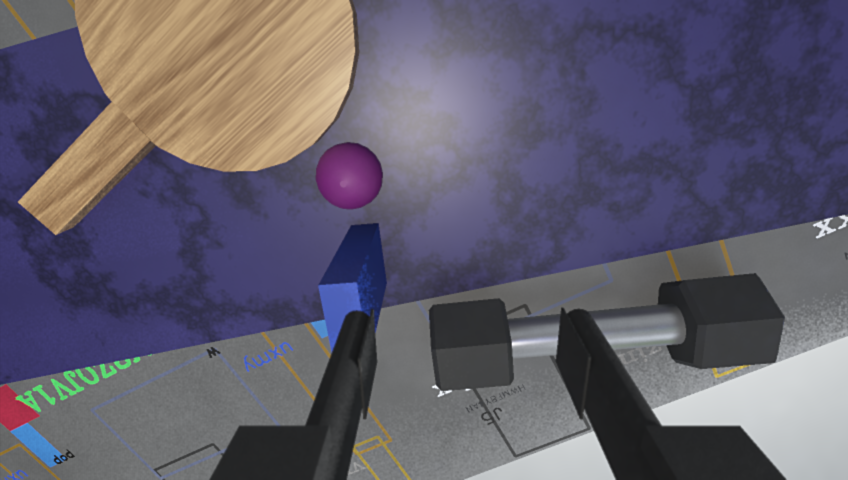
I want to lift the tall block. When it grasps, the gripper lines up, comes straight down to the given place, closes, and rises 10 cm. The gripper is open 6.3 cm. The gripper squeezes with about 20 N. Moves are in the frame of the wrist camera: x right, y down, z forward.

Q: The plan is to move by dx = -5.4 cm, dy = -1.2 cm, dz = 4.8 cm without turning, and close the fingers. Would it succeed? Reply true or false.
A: true

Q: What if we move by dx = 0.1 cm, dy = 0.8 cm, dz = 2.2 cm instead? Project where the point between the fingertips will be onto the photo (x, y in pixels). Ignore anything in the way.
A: [464, 344]

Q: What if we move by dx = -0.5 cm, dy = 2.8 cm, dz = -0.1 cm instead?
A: [451, 417]

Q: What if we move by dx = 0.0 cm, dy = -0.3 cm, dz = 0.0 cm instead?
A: [466, 326]

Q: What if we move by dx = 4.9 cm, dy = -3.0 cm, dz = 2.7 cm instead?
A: [579, 247]

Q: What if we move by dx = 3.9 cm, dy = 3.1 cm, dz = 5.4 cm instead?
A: [539, 376]

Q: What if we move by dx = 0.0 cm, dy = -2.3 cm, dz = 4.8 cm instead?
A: [456, 262]

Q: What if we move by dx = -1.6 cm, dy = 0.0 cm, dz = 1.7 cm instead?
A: [419, 325]

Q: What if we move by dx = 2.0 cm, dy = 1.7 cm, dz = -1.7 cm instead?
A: [537, 403]
